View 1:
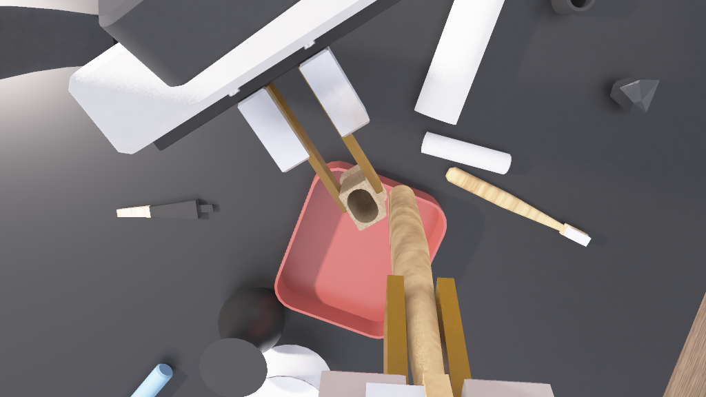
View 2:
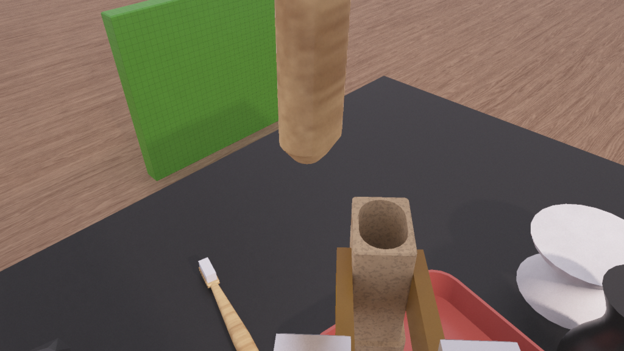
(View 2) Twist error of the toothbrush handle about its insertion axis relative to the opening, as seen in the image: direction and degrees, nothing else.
clockwise 33°

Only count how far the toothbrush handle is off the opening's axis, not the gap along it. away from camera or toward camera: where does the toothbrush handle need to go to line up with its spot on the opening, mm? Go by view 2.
toward camera, 1.1 mm

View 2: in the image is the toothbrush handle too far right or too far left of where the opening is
too far left

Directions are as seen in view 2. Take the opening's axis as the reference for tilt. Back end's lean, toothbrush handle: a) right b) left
a

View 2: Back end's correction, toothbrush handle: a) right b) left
b

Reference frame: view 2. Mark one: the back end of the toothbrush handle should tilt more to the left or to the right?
left
